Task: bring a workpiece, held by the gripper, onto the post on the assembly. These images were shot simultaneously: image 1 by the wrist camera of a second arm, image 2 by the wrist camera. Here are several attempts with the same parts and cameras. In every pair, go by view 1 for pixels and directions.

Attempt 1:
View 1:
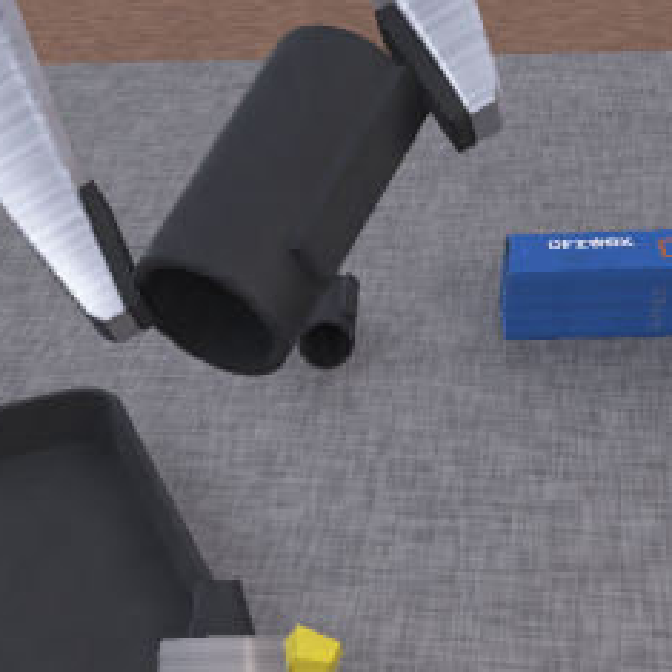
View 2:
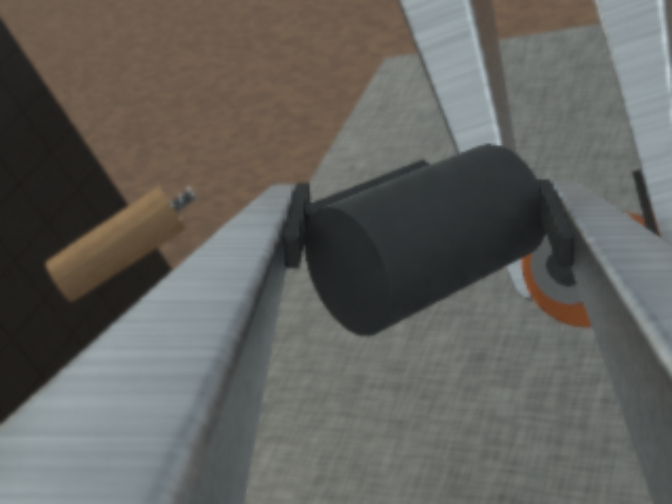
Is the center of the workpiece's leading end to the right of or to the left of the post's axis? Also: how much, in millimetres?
Left, 0.6 mm
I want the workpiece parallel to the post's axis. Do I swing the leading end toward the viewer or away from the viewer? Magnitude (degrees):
Away, 16°
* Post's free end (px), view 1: [220, 581]

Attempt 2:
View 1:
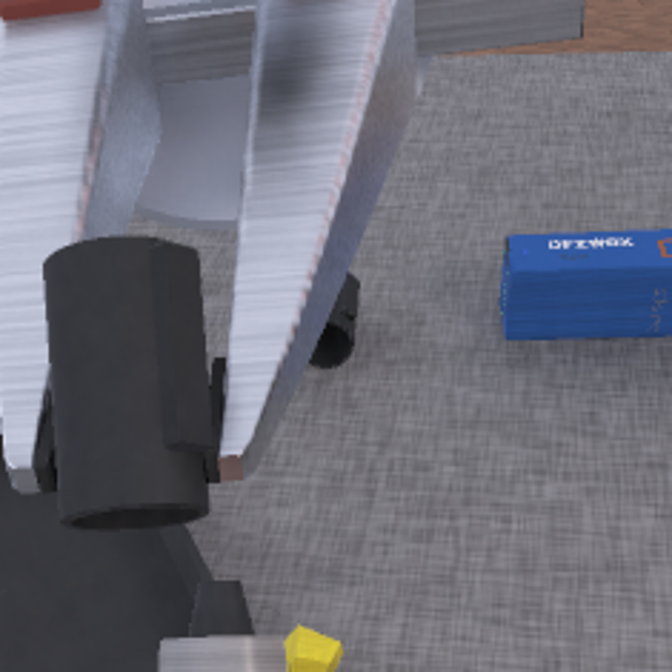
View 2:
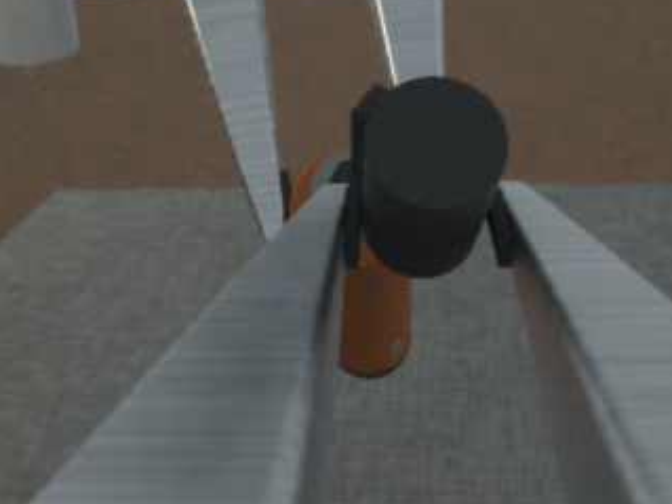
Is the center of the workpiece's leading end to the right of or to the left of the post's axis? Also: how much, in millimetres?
Left, 9.0 mm
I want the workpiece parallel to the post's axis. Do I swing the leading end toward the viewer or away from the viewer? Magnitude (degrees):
Away, 1°
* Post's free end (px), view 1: [220, 581]

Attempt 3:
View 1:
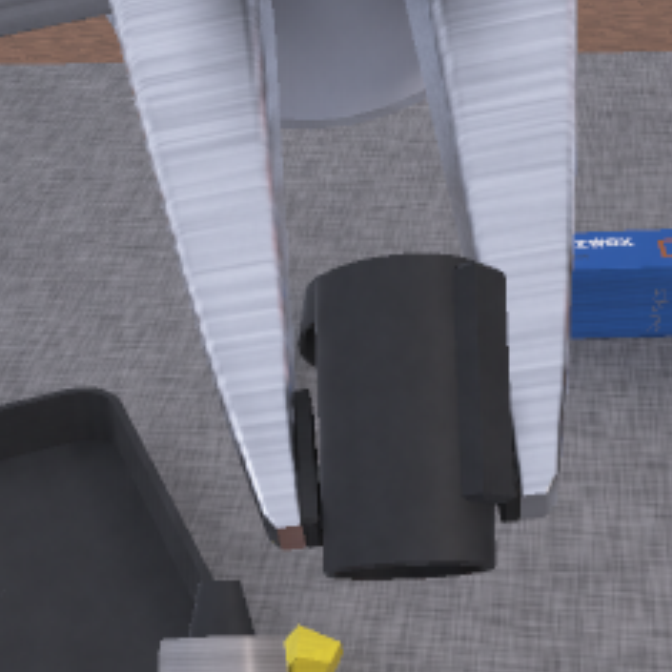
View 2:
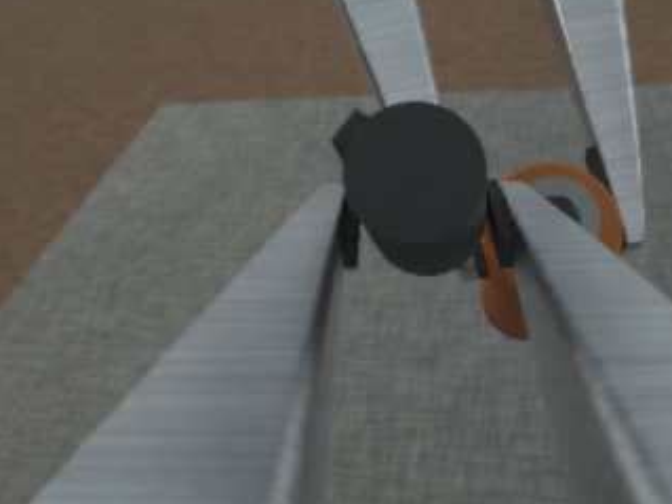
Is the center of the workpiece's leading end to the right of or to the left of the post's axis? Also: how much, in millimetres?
Right, 19.2 mm
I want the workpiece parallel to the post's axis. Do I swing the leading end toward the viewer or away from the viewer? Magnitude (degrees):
0°
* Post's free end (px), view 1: [220, 581]

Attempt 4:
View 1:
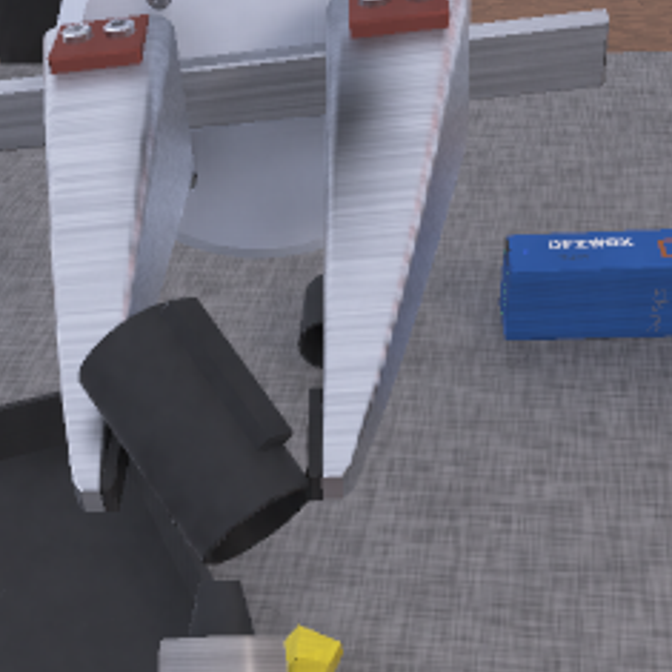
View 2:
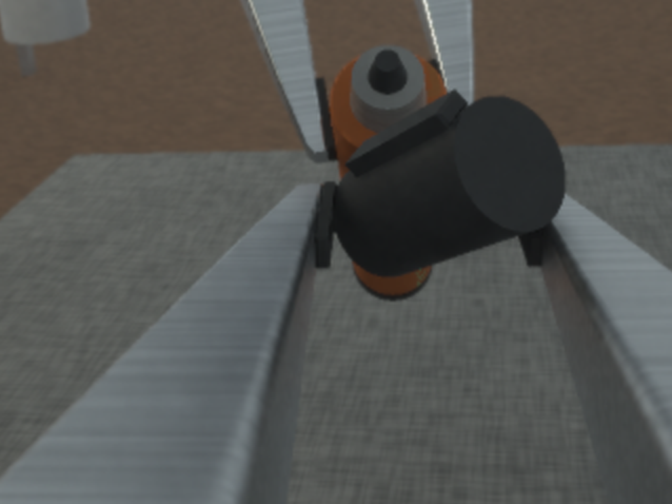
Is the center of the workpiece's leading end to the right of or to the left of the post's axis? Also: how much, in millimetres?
Right, 4.7 mm
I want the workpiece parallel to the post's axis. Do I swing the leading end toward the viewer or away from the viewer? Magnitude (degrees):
Away, 8°
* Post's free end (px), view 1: [220, 581]
